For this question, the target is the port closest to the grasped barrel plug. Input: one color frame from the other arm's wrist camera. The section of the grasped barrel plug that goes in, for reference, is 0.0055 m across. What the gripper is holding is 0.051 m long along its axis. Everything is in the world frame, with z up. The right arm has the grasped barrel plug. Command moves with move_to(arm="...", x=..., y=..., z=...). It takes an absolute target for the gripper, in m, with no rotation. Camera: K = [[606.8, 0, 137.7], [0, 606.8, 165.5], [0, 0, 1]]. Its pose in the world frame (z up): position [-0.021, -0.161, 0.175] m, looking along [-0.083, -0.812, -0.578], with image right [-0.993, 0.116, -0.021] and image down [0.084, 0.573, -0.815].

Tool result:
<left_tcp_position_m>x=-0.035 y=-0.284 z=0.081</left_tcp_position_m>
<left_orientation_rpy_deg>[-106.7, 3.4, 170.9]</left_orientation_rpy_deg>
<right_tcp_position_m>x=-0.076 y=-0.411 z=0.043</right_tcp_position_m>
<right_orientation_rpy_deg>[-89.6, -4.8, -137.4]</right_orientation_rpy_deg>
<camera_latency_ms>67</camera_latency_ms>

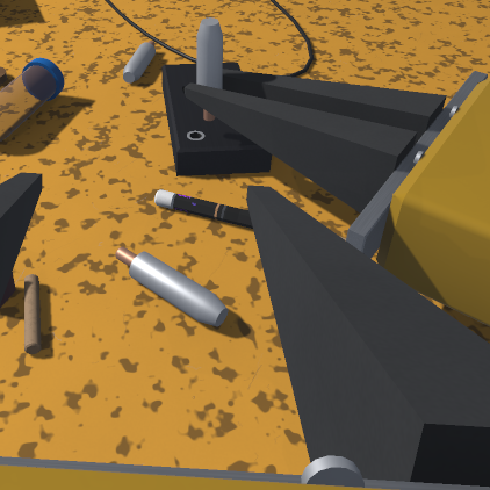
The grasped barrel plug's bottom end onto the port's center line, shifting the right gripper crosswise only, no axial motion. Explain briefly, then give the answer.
Now at x=-0.076 y=-0.411 z=0.043
Move by x=0.007 y=0.001 z=0.000
x: -0.076 + 0.007 = -0.069
y: -0.411 + 0.001 = -0.410
z: 0.043 + 0.000 = 0.043
Answer: move_to(arm="right", x=-0.069, y=-0.410, z=0.043)
